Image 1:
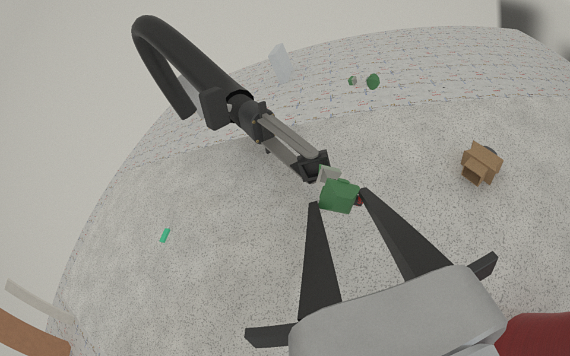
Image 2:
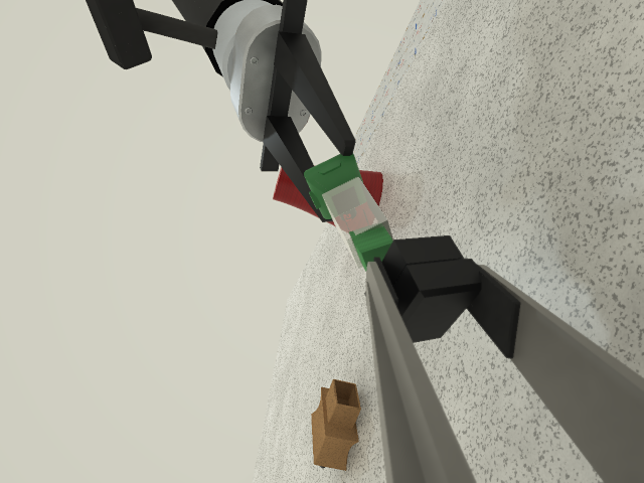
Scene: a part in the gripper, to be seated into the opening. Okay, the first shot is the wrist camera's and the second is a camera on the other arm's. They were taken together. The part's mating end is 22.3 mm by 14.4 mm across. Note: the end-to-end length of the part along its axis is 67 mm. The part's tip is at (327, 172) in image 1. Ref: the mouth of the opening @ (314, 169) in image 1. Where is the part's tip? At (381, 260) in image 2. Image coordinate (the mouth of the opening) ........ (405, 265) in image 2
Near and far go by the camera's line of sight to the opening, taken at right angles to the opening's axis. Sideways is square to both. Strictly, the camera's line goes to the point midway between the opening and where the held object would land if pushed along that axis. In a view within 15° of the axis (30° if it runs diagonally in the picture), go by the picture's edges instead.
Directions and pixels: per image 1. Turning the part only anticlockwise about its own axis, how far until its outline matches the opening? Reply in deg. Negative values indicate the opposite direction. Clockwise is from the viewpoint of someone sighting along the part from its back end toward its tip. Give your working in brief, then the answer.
Across its tip, its midline runs from (317, 170) to (336, 174)
Matched to the opening, that would run from (317, 175) to (336, 169)
So it's rolled about 31° clockwise
Final answer: 31

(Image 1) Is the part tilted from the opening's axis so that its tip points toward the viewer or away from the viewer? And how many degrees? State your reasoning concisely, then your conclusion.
If it were straight, the part would be seen about 24° from end-on
It's seen about 24° from end-on
Its back end leans 24 - 24 = 0°
Final answer: 0°

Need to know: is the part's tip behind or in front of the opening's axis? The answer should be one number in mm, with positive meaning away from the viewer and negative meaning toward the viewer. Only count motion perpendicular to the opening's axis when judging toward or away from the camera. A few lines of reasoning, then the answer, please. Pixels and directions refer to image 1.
Image 1: tip at (327, 172), opening at (314, 169)
Image 2: tip at (381, 260), opening at (405, 265)
Let g be the gap along the axis, d the offset away from image 1's camera, and s the offset to the right in image 1
s ≈ 13.4 mm
In image 1 it looks 2.6 mm out along the axis: 0.39 g + 0.92 d - 0.07 s = 2.6
In image 2 it looks 6.1 mm out along the axis: 0.88 g - 0.23 d - 0.42 s = 6.1
Solving: g = 12.9 mm, d = -1.6 mm
Final answer: -1.6

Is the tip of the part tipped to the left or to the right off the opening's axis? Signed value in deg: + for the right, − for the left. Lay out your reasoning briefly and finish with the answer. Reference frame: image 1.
Tip at (327, 172)
50 mm back along its center line: (337, 194)
If it were straight, that would be at (330, 196)
The difference has a component of 7.5 px to the right
At about 1.18 px/mm, that's 7.5 / 1.18 = 6.4 mm
Its back end leans asin(6.4 / 50) = 7° that way, so its tip points to the left
Final answer: -7
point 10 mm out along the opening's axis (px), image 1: (314, 173)
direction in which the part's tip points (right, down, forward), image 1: [0.00, -0.39, 0.92]
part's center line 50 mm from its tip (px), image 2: (339, 190)
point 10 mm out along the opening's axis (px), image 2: (394, 245)
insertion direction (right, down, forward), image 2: [0.30, 0.75, -0.59]
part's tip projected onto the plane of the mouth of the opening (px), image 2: (394, 286)
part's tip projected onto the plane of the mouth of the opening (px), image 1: (326, 167)

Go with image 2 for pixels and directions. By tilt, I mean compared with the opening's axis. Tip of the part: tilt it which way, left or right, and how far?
4° to the left
